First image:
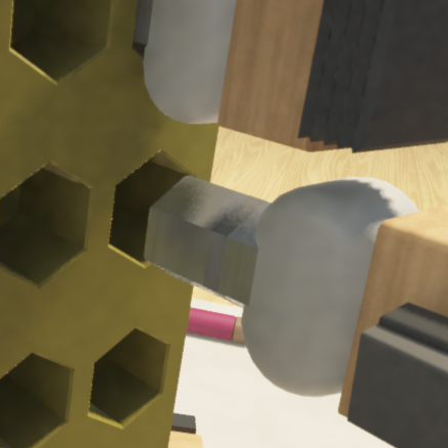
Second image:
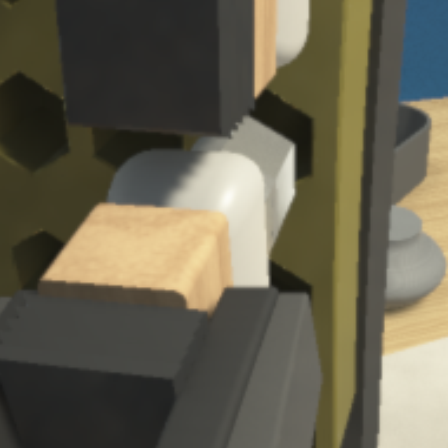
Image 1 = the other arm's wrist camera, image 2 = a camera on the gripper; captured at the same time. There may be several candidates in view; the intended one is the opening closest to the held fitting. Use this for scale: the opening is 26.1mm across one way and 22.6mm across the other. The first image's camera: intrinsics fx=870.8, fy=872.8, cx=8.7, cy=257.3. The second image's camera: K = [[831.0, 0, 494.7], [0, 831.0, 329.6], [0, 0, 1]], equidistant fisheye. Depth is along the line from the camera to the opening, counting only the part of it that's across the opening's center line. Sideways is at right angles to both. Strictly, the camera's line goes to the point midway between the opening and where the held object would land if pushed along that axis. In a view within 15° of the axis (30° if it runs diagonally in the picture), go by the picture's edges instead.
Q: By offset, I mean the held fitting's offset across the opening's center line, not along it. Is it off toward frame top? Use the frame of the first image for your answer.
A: No
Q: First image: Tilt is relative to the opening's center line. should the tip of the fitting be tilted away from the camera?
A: yes
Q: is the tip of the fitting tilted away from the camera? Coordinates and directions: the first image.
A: no
